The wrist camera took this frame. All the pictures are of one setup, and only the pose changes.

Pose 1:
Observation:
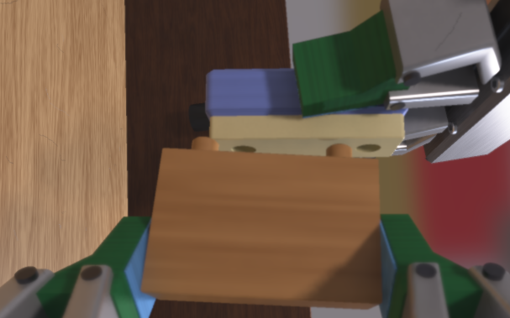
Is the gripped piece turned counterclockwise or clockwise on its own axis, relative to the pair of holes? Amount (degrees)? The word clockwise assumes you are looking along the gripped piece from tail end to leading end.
clockwise, 2 degrees
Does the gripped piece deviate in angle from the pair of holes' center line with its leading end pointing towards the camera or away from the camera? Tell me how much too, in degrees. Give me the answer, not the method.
away, 9 degrees
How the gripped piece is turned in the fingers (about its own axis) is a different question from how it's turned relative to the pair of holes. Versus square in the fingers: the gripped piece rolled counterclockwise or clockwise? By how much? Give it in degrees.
clockwise, 2 degrees
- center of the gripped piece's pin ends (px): [272, 145]
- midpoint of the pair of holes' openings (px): [305, 149]

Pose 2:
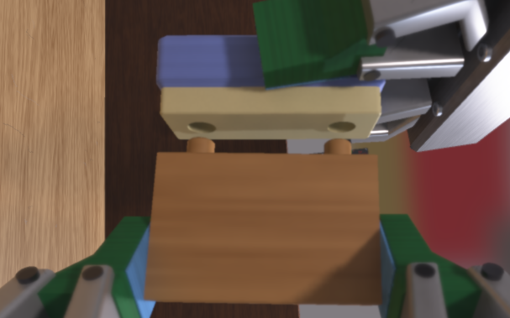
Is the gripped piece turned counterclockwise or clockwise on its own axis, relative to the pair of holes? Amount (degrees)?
counterclockwise, 1 degree
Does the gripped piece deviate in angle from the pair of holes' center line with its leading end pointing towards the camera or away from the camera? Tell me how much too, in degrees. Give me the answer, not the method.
away, 3 degrees
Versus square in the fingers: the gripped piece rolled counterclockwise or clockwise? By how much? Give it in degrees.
0 degrees
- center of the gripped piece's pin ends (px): [269, 142]
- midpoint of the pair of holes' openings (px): [271, 127]

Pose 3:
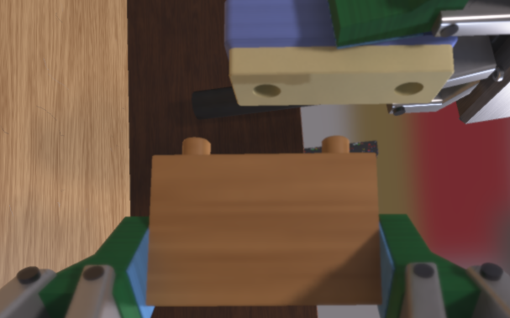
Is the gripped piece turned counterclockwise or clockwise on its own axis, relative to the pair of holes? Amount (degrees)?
0 degrees
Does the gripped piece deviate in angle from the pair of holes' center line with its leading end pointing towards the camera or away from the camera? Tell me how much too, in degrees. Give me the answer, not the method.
0 degrees
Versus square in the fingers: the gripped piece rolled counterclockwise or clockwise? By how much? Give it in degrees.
0 degrees
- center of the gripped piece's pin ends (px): [265, 140]
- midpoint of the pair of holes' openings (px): [337, 90]

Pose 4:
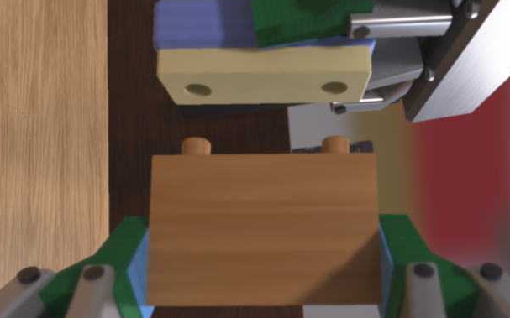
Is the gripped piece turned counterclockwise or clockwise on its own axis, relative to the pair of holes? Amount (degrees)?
0 degrees
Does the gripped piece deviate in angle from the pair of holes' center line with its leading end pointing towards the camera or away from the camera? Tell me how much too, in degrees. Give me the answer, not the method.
0 degrees
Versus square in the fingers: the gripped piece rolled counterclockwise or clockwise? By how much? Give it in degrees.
0 degrees
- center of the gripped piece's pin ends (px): [265, 140]
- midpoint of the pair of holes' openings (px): [265, 89]

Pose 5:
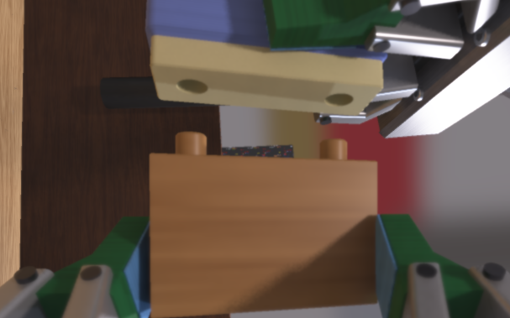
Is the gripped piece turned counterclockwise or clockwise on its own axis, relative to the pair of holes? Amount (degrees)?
clockwise, 3 degrees
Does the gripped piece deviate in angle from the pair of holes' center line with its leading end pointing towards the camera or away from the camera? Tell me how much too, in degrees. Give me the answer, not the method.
towards, 9 degrees
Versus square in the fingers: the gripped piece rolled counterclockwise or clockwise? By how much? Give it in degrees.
clockwise, 15 degrees
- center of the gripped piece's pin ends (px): [265, 137]
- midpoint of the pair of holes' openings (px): [268, 93]

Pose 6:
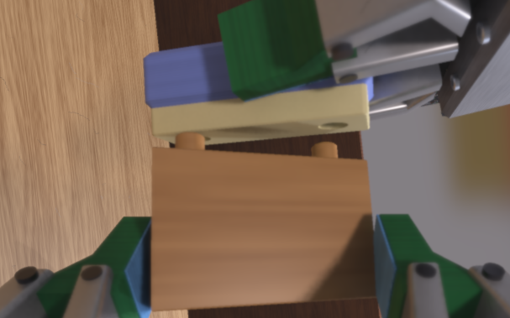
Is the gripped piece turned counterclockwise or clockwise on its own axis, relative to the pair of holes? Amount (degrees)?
clockwise, 32 degrees
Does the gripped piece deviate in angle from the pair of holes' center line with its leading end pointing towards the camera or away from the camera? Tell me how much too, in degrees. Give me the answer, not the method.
away, 11 degrees
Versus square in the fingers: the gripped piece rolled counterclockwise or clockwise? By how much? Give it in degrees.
clockwise, 19 degrees
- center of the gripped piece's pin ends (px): [260, 141]
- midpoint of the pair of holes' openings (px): [262, 132]

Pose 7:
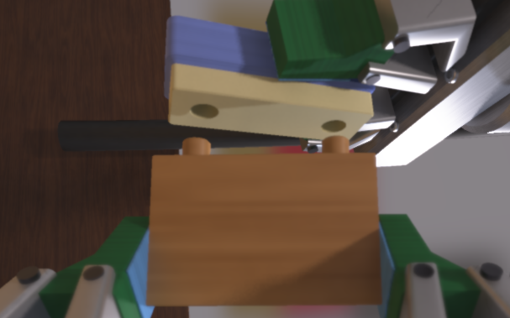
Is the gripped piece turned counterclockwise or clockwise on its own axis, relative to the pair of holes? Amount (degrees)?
counterclockwise, 19 degrees
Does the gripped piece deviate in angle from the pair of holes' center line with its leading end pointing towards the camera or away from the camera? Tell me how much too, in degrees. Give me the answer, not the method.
towards, 7 degrees
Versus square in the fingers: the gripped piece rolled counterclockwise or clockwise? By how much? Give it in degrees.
0 degrees
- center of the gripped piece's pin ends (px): [265, 140]
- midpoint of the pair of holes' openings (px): [272, 119]

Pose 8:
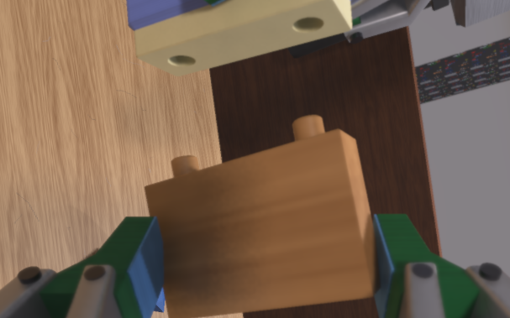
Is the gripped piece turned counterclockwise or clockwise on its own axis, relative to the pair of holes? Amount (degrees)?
0 degrees
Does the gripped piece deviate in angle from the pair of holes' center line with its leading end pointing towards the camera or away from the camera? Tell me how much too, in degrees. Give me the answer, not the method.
away, 3 degrees
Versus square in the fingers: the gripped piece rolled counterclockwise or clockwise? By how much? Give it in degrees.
counterclockwise, 23 degrees
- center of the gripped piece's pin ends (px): [240, 140]
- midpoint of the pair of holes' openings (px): [240, 44]
